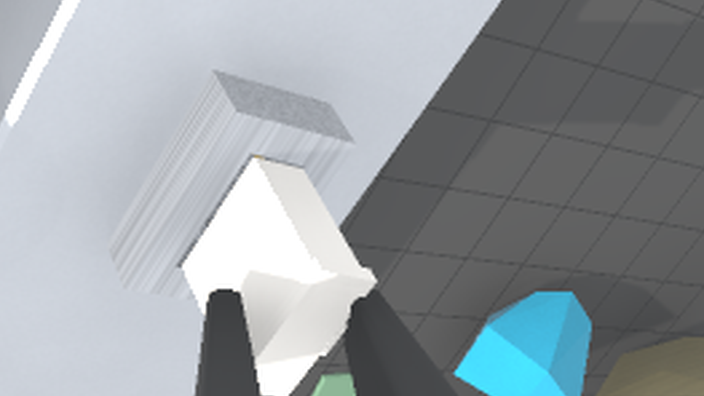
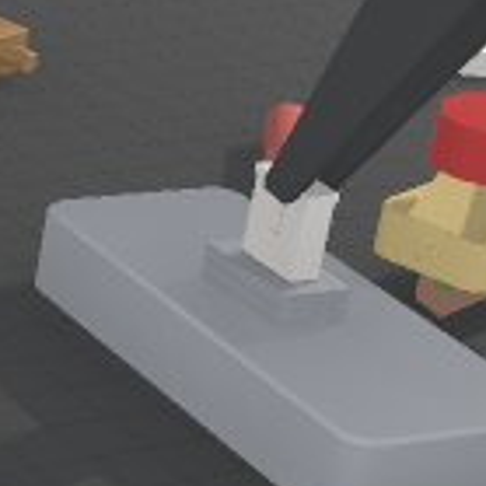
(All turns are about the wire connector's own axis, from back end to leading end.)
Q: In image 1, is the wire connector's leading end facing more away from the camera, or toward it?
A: away
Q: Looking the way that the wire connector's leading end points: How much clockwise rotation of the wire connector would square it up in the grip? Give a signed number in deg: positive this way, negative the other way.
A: -28
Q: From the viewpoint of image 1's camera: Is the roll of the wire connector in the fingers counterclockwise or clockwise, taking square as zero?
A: clockwise
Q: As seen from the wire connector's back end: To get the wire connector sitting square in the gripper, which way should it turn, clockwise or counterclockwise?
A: counterclockwise
